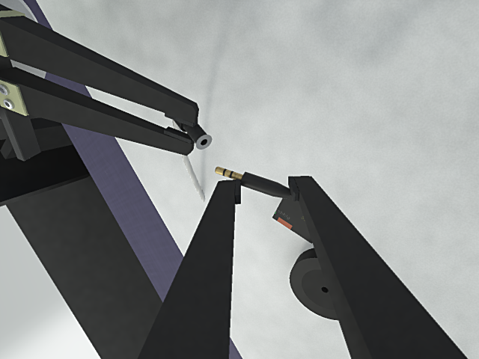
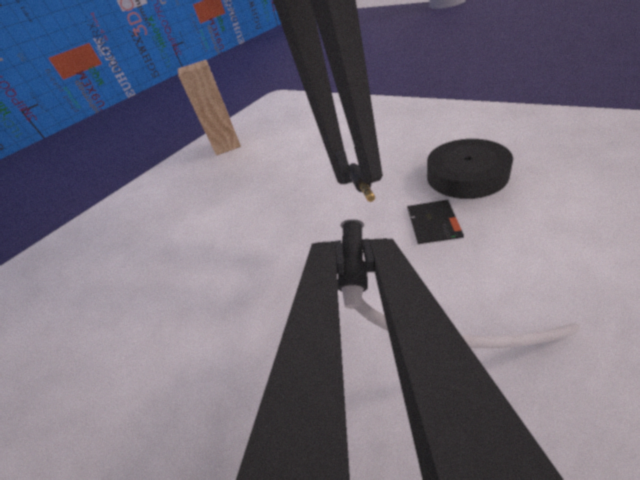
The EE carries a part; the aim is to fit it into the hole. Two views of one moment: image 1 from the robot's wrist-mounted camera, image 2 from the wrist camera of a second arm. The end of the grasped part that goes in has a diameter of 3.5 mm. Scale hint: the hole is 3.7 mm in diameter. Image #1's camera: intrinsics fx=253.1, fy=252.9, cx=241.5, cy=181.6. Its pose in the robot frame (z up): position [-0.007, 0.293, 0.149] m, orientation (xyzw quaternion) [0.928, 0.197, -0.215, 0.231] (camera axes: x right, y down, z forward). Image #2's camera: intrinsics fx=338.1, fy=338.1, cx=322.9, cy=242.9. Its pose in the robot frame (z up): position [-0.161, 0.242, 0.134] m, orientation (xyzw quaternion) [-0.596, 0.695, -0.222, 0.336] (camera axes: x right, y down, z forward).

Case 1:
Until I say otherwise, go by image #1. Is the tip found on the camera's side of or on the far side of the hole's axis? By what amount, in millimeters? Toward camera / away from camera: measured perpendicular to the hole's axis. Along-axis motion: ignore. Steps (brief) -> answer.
Image #1: tip at (215, 169), hole at (204, 142)
Image #2: tip at (371, 198), hole at (352, 225)
Let g be the gap along the axis, d the offset away from image #1's camera, and s the offset to the right in image #1
s ≈ -3.7 mm
In image #1 it looks 13.4 mm out along the axis: 0.77 g + 0.64 d + 0.01 s = 13.4
In image #2 it looks 10.1 mm out along the axis: 0.87 g - 0.31 d - 0.38 s = 10.1
Solving: g = 12.2 mm, d = 6.3 mm
=> 6.3 mm to the far side
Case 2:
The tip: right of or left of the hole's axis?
left
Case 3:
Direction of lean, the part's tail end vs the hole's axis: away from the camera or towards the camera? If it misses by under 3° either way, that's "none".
away
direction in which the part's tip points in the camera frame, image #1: [-0.93, -0.32, 0.20]
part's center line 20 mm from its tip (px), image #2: (360, 179)
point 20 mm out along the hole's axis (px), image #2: (352, 180)
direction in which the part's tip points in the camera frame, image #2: [0.11, 0.51, -0.85]
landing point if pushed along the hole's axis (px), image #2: (372, 226)
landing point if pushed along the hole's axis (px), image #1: (203, 153)
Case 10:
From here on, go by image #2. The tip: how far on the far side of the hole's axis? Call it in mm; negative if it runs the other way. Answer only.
+1.4
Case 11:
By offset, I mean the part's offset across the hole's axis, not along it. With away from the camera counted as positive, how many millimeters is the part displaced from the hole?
1.4 mm
